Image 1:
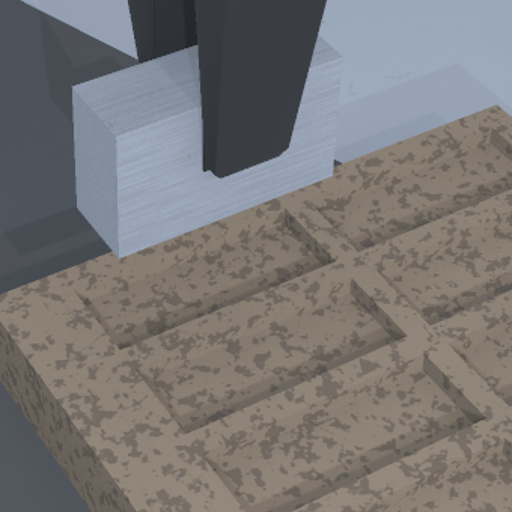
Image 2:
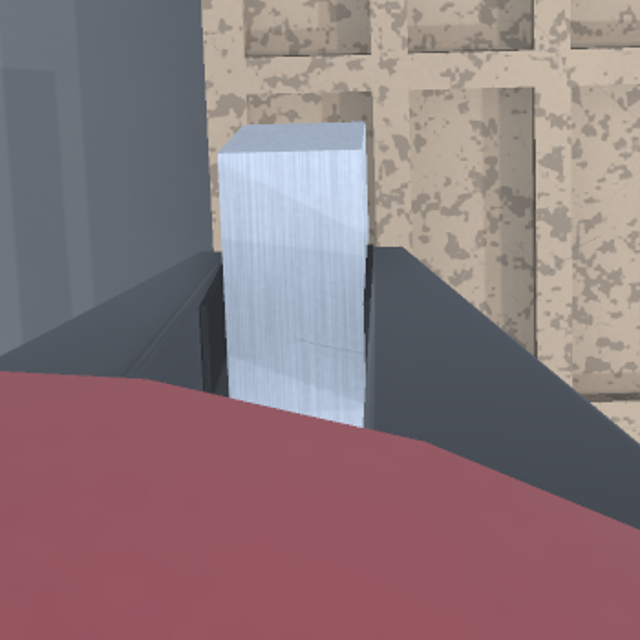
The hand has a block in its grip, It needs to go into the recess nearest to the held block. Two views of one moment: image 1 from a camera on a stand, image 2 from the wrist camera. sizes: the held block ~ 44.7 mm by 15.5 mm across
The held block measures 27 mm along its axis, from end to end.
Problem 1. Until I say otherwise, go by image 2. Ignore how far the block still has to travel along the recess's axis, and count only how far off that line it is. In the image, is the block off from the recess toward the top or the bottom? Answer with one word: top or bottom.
bottom
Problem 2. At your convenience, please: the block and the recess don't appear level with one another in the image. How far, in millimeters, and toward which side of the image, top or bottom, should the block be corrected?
Toward the top, 1 mm
